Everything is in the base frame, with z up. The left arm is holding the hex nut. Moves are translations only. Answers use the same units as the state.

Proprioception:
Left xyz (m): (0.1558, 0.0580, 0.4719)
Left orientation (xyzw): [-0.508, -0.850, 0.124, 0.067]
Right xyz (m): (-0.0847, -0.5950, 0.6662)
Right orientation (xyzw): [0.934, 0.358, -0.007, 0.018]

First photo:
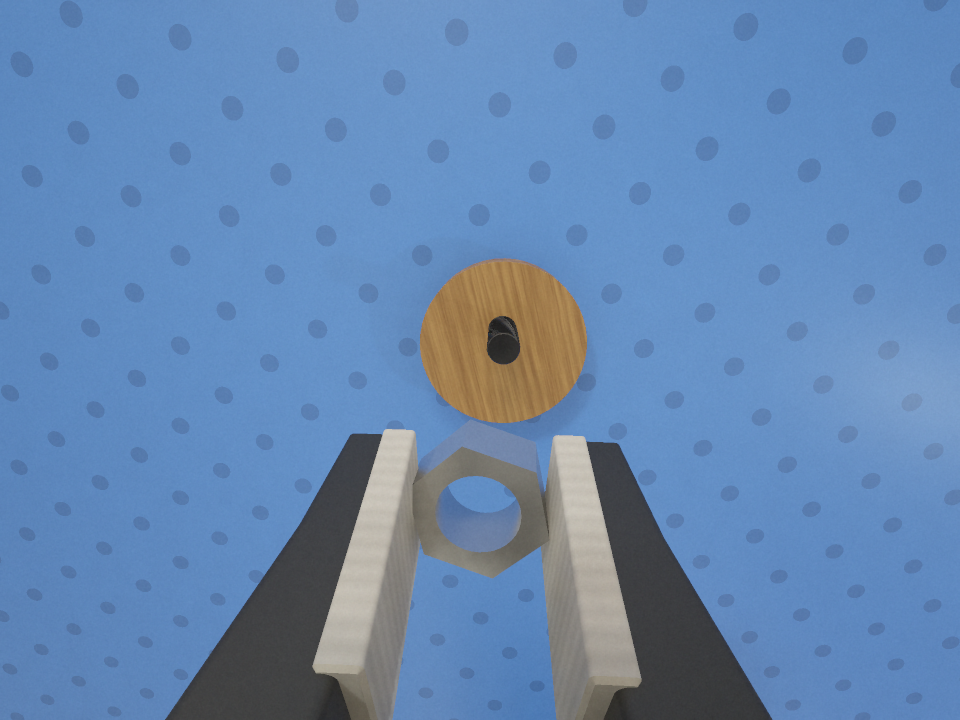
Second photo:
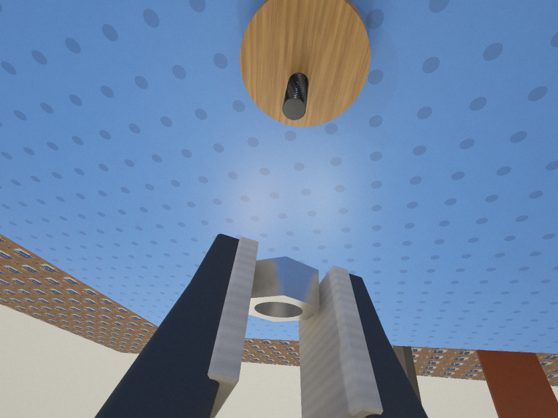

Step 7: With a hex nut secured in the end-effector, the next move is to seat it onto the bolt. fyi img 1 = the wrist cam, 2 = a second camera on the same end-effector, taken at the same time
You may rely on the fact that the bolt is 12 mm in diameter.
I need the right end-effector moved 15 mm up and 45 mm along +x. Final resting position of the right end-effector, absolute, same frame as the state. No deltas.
(-0.0397, -0.5950, 0.6812)
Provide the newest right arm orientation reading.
[0.934, 0.358, -0.007, 0.018]
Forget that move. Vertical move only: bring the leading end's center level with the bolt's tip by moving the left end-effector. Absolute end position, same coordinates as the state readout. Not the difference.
(0.1558, 0.0580, 0.3851)
